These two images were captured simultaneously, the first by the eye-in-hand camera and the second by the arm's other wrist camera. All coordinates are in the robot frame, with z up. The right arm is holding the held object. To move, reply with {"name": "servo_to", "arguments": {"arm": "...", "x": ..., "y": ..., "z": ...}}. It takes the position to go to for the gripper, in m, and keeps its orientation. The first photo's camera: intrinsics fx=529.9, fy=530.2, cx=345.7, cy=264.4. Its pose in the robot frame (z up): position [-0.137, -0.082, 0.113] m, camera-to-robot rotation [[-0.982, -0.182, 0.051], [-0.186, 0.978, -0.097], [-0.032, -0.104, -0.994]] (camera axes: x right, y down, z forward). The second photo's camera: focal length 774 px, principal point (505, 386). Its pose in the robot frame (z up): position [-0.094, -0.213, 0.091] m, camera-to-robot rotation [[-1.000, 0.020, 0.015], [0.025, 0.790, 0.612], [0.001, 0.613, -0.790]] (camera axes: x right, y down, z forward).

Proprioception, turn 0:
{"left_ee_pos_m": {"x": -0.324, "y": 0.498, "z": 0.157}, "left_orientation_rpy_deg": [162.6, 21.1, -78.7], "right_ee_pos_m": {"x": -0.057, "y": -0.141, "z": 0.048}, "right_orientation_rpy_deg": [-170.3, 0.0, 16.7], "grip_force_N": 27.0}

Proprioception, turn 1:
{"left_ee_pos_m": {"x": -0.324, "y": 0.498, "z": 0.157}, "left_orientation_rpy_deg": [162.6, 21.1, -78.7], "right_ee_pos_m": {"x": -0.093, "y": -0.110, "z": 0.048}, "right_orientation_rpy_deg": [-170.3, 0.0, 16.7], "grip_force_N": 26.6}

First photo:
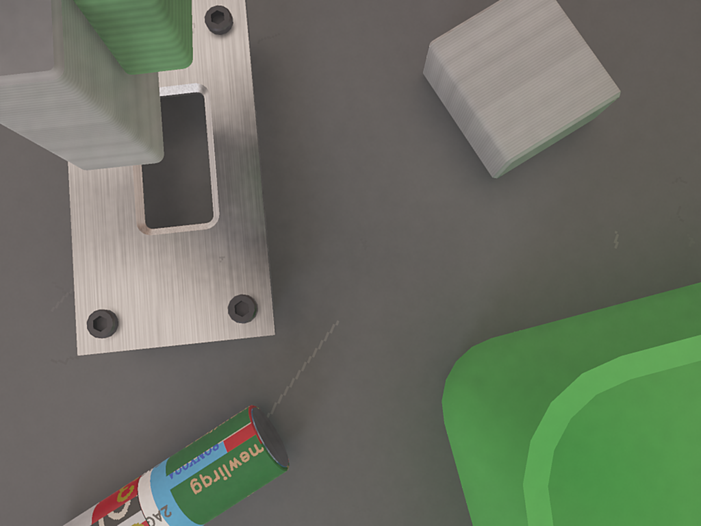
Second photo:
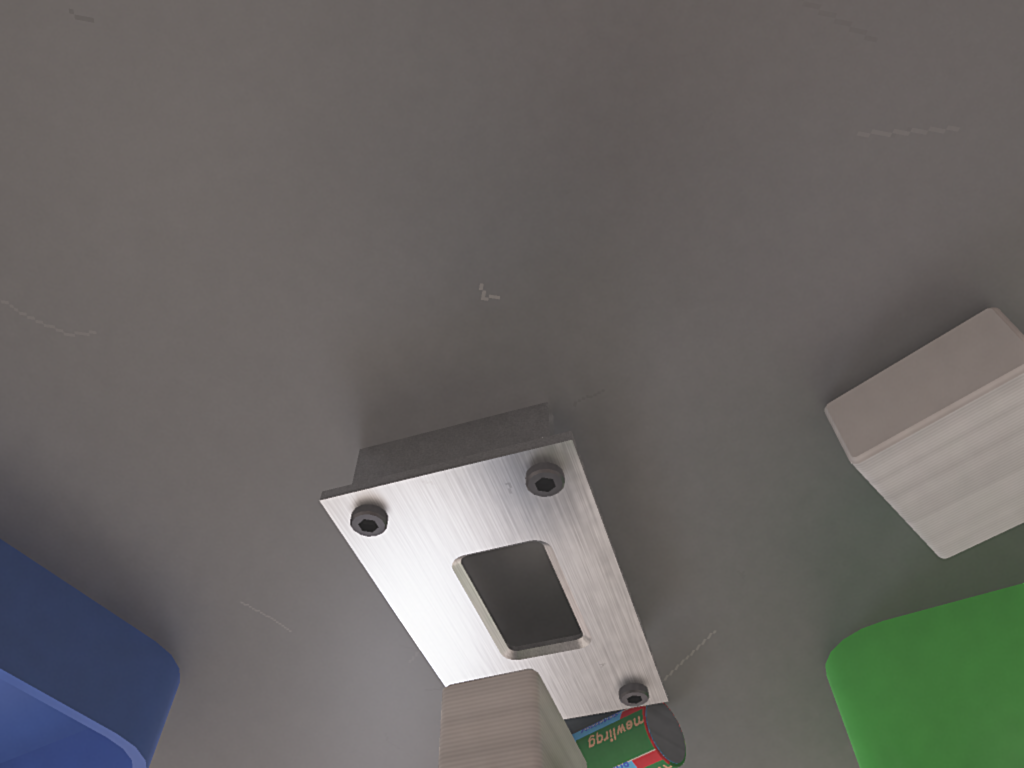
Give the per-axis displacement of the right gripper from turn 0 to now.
{"x": -0.036, "y": 0.031, "z": 0.000}

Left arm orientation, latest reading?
[162.6, 21.1, -78.7]

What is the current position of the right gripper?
{"x": -0.093, "y": -0.110, "z": 0.048}

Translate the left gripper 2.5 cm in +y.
{"name": "servo_to", "arguments": {"arm": "left", "x": -0.324, "y": 0.523, "z": 0.157}}
